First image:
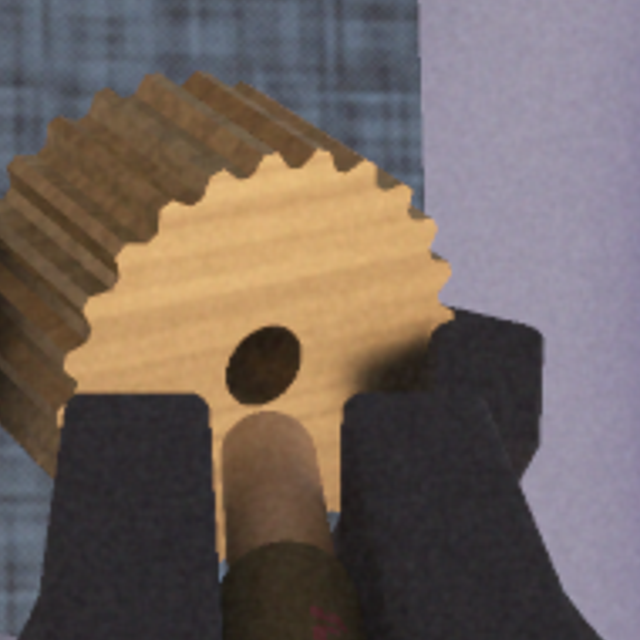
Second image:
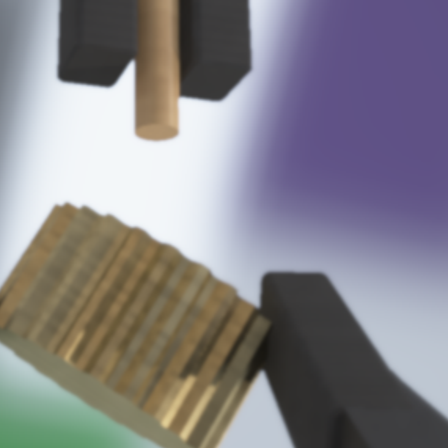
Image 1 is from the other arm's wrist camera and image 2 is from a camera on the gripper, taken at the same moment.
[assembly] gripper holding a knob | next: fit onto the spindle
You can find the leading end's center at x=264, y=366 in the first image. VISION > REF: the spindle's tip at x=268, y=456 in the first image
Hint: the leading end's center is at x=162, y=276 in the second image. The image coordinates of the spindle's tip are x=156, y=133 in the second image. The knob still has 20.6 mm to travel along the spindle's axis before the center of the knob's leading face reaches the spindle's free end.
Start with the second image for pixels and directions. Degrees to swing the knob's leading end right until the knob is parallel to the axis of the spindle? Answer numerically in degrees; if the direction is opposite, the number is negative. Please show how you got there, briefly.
Leading end at x=162, y=276
10 mm back along its center line: x=123, y=339
If it were straight, that would be at x=162, y=350
The difference has a component of 39.3 px left
At about 7.69 px/mm, that's 39.3 / 7.69 = 5.1 mm
Its tail end leans asin(5.1 / 10) = 31° that way, so its leading end points right
=> -31
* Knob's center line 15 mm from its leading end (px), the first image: x=167, y=287
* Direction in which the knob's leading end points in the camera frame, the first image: [0.48, 0.37, -0.80]
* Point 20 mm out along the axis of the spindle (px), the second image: x=157, y=271
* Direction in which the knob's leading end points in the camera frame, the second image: [0.53, -0.81, 0.25]
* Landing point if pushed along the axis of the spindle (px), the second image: x=161, y=133
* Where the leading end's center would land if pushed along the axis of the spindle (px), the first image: x=276, y=460
